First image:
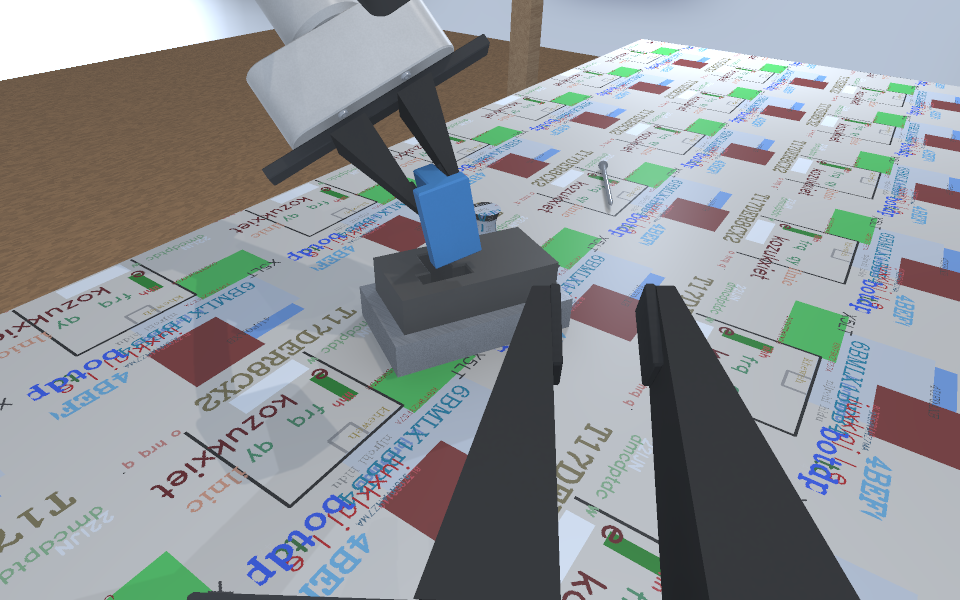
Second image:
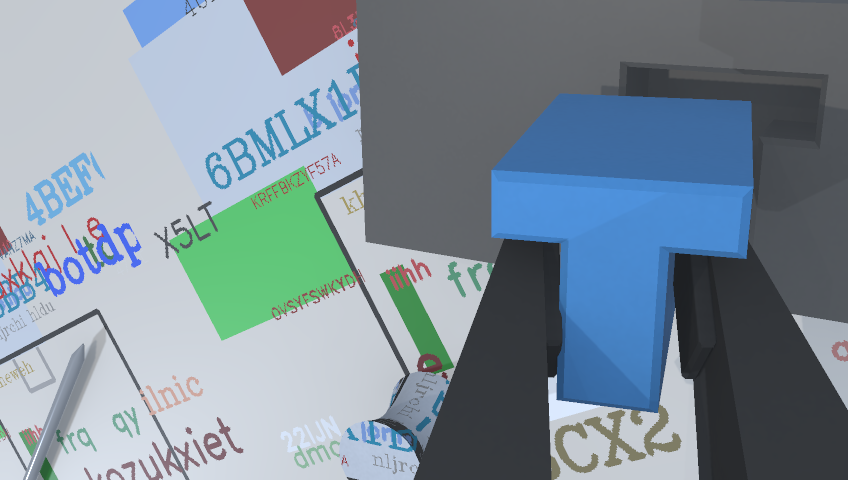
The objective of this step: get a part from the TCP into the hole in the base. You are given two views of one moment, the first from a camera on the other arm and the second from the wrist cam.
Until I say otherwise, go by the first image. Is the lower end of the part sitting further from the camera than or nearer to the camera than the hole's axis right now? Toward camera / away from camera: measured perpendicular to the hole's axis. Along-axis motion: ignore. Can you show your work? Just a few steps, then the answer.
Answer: The first image: tip at (449, 249), hole at (437, 265)
The second image: tip at (647, 185), hole at (711, 166)
Let g be the gap along the axis, d the offset away from the first image's camera, and s the offset to the right in the first image
s ≈ 5.7 mm
In the first image it looks 8.0 mm out along the axis: 0.85 g + 0.52 d - 0.01 s = 8.0
In the second image it looks 7.6 mm out along the axis: 0.32 g + 0.92 d + 0.23 s = 7.6
Solving: g = 6.7 mm, d = 4.5 mm
Answer: further
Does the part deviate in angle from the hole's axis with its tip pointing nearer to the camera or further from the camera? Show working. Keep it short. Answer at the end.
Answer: Tip at (449, 249)
30 mm back along its center line: (437, 197)
If it were straight, that would be at (448, 194)
The difference has a component of 1.9 px nearer to the camera
At about 0.89 px/mm, that's 1.9 / 0.89 = 2.1 mm
Its back end leans asin(2.1 / 30) = 4° that way, so its tip points further from the camera
Answer: further
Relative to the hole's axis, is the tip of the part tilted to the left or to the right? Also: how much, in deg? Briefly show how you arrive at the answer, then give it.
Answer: Tip at (449, 249)
30 mm back along its center line: (437, 197)
If it were straight, that would be at (448, 194)
The difference has a component of 11.2 px to the left
At about 2.1 px/mm, that's 11.2 / 2.1 = 5.3 mm
Its back end leans asin(5.3 / 30) = 10° that way, so its tip points to the right
Answer: right, 10°
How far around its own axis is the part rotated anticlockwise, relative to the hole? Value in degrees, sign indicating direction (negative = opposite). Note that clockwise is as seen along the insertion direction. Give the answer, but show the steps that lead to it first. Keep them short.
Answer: Across its tip, its midline runs from (428, 257) to (469, 240)
Matched to the hole, that would run from (428, 257) to (469, 240)
So it's rolled about 0°
Answer: 0
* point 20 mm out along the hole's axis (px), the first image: (437, 230)
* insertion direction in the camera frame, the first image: [-0.03, 0.82, 0.57]
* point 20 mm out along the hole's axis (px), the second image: (674, 205)
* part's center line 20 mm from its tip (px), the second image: (633, 231)
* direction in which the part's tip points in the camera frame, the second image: [0.29, -0.33, 0.90]
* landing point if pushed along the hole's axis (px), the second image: (661, 173)
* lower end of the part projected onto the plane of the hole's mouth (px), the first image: (449, 260)
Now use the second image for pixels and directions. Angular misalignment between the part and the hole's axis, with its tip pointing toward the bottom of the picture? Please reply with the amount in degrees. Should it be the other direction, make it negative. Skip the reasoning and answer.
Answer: 0
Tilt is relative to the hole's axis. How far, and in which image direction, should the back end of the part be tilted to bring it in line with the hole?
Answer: 11° to the left
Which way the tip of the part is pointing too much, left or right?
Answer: It points too much to the left.
